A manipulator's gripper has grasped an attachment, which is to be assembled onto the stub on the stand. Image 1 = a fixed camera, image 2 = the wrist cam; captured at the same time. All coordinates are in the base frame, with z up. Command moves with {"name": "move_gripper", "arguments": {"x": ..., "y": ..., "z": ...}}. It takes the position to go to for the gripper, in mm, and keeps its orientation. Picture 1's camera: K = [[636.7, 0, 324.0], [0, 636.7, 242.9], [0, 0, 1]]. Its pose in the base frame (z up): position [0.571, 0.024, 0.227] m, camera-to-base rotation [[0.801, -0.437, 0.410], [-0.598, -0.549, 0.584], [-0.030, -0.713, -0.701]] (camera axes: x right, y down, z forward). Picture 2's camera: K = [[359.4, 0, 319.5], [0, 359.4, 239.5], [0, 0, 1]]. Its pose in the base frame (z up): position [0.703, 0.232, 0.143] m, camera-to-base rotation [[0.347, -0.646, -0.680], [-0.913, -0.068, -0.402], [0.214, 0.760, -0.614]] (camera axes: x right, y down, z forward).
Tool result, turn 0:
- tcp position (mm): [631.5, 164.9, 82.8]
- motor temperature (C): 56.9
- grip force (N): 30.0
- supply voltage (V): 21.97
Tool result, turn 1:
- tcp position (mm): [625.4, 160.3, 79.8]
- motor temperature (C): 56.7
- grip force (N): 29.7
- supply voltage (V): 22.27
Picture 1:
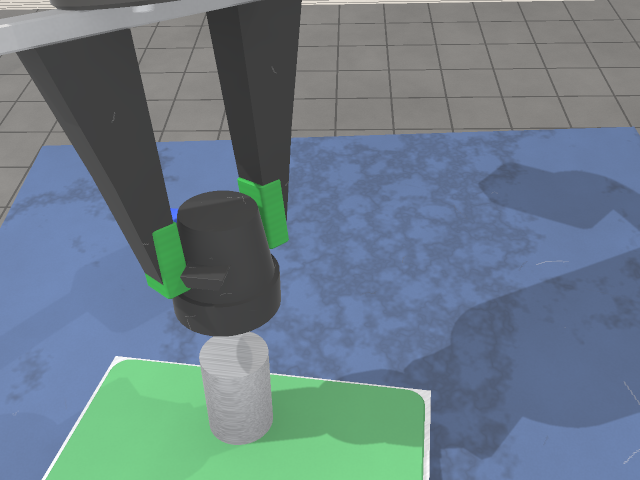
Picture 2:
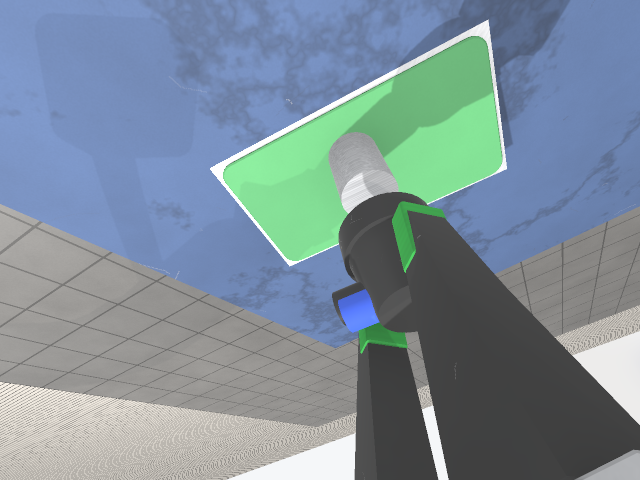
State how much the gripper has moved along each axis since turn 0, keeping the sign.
[-6.1, -4.6, -3.0]
